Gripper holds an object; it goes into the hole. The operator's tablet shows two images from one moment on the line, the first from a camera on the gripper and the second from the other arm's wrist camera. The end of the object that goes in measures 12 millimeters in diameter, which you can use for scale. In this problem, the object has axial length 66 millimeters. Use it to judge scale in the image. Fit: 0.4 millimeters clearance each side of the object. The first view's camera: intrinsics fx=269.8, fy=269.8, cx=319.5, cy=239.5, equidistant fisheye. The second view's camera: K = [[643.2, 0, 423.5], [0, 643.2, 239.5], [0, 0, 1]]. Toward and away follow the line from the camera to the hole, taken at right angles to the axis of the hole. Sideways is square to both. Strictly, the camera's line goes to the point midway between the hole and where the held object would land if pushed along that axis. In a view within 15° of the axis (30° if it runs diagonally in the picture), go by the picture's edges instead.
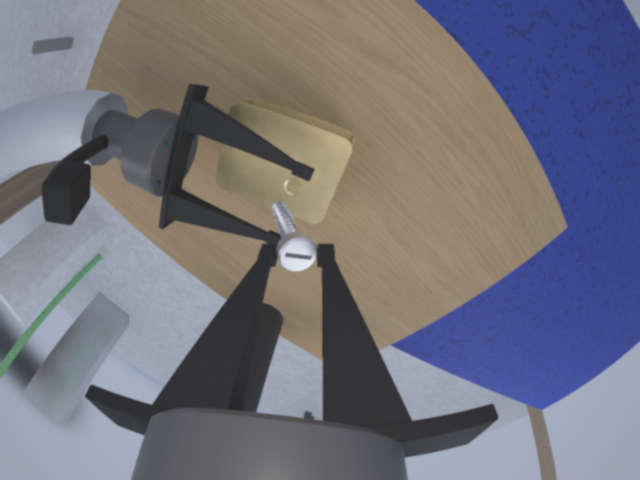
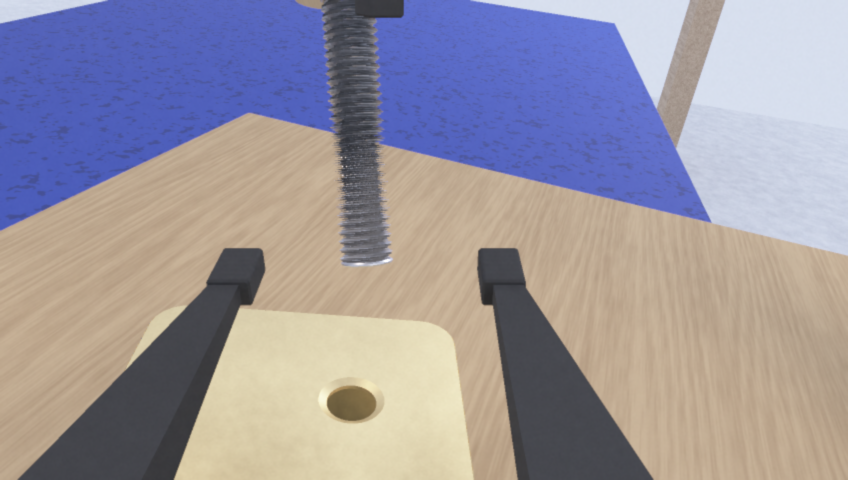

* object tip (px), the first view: [279, 207]
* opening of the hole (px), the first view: [293, 187]
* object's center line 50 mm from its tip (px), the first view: [292, 241]
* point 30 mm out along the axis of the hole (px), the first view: [284, 201]
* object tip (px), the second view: [367, 263]
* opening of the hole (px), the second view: [351, 399]
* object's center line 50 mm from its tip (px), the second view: [350, 34]
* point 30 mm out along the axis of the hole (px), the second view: [360, 302]
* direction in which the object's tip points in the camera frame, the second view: [0.06, 0.99, 0.10]
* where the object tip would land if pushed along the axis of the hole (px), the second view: [353, 402]
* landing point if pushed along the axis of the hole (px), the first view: [291, 187]
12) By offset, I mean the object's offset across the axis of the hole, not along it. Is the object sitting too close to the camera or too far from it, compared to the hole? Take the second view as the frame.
Too close
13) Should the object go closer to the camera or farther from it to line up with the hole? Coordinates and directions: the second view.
Farther
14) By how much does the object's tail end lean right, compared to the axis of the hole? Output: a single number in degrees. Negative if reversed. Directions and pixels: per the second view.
-9
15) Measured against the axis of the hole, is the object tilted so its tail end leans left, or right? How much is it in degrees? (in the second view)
left, 9°
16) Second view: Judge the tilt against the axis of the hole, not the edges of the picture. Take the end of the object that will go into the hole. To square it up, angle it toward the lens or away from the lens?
Away from the lens
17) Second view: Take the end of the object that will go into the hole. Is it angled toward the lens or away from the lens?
Toward the lens
